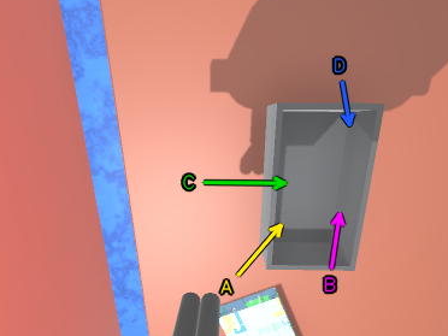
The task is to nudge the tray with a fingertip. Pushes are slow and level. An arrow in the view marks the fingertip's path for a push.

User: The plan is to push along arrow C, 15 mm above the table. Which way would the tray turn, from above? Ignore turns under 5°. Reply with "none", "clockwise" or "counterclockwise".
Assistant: none
